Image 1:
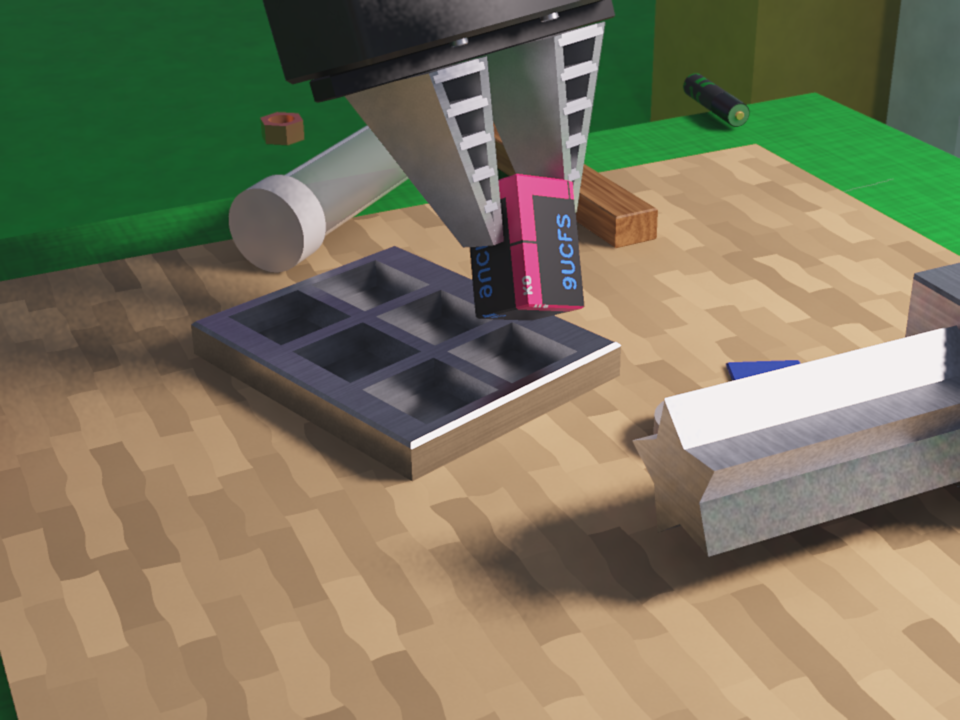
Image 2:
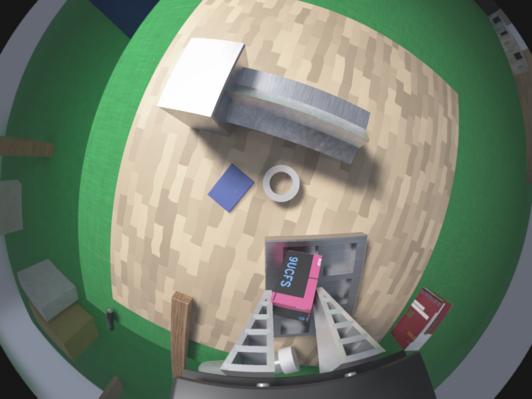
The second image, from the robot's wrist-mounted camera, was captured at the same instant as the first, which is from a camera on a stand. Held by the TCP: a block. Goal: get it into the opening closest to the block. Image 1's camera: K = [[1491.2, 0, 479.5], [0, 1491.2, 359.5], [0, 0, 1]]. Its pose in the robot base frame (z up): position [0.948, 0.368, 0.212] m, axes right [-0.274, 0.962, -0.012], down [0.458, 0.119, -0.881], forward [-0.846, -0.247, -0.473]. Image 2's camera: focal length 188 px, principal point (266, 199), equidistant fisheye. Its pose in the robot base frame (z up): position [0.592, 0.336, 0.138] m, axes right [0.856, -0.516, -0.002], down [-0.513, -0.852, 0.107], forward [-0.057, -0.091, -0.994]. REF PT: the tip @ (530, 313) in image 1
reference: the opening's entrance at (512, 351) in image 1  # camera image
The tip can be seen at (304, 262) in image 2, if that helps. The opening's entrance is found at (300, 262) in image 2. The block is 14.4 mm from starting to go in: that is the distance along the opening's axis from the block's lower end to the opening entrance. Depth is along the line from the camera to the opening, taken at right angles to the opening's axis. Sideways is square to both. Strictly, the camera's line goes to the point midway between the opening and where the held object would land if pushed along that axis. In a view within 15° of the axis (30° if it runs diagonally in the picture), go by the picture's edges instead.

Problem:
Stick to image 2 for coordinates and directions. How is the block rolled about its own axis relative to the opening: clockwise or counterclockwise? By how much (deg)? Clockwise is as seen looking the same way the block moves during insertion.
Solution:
0 deg
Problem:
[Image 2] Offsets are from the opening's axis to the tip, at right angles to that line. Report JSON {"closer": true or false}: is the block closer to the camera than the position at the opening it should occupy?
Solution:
{"closer": true}
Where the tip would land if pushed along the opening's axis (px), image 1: (530, 359)
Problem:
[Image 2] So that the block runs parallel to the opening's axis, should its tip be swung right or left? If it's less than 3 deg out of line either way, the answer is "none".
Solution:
Left
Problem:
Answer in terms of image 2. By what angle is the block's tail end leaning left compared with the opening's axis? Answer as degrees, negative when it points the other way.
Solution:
+29
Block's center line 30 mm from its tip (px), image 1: (520, 208)
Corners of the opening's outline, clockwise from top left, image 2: (283, 247), (318, 245), (316, 276), (282, 278)
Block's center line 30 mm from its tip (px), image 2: (293, 302)
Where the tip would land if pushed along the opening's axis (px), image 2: (300, 254)
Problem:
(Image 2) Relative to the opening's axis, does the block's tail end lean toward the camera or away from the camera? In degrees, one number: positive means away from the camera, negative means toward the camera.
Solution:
+20
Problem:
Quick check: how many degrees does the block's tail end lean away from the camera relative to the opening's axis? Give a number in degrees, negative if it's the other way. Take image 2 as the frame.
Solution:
+20
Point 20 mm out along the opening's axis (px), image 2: (305, 275)
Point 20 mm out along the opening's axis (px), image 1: (512, 288)
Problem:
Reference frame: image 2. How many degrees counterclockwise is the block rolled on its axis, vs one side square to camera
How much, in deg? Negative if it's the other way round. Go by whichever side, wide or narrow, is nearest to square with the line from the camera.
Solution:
+6
